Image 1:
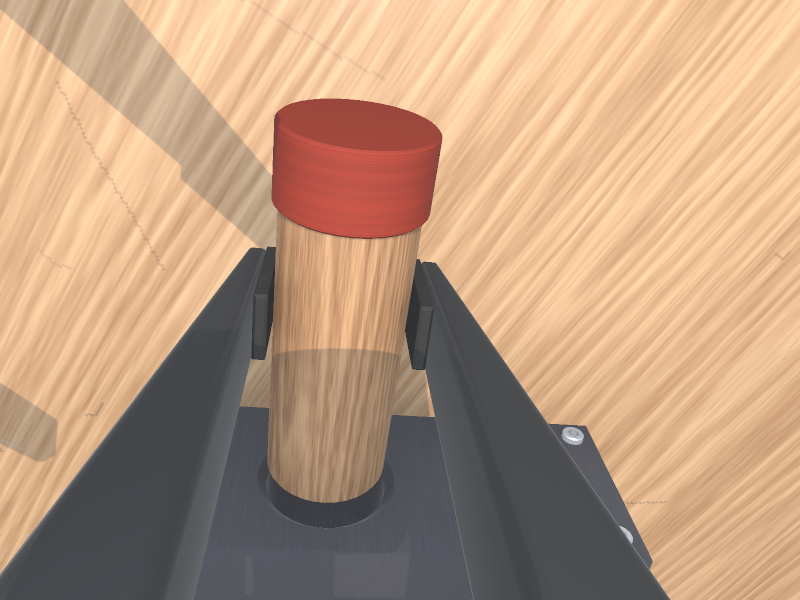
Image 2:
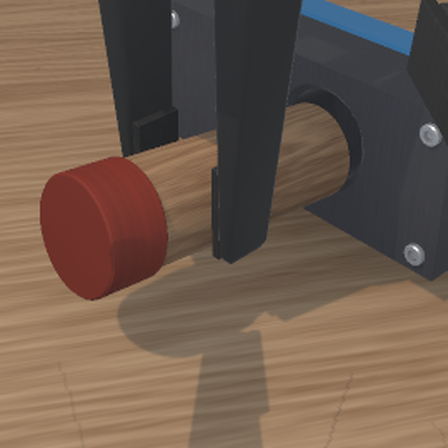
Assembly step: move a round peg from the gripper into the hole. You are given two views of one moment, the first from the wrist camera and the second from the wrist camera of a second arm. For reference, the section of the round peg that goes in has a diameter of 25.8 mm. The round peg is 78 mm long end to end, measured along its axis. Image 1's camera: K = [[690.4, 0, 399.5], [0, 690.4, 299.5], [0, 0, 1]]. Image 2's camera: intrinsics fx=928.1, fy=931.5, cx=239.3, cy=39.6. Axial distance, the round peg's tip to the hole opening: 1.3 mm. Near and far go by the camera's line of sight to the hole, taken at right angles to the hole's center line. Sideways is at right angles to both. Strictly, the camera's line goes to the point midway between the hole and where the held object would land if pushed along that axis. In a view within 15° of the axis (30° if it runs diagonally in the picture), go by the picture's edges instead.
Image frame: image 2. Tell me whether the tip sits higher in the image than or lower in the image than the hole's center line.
Lower
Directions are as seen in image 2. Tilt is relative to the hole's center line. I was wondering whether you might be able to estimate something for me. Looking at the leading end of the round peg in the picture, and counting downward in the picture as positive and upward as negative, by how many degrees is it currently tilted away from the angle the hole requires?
+3°
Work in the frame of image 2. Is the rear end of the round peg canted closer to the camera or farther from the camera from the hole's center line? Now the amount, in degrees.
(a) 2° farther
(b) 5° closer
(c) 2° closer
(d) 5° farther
c
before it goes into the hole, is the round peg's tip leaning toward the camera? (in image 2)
no
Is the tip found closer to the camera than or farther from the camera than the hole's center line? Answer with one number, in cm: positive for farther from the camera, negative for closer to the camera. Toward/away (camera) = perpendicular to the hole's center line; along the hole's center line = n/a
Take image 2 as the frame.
0.13
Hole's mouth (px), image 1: (326, 476)
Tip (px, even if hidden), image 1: (325, 464)
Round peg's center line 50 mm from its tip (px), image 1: (344, 270)
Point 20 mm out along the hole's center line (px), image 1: (333, 403)
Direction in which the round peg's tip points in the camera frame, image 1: [-0.13, 0.85, 0.51]
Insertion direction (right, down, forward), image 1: [-0.12, 0.88, 0.45]
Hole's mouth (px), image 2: (319, 137)
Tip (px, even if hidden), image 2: (317, 148)
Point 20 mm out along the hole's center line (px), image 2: (267, 161)
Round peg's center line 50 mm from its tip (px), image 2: (175, 200)
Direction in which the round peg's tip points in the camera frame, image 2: [0.72, -0.16, 0.67]
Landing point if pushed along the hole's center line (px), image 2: (320, 146)
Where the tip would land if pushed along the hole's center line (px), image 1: (325, 469)
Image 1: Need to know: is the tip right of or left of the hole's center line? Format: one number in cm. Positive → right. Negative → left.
-0.05
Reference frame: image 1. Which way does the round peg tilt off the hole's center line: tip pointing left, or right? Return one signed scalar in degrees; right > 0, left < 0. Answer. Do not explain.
0
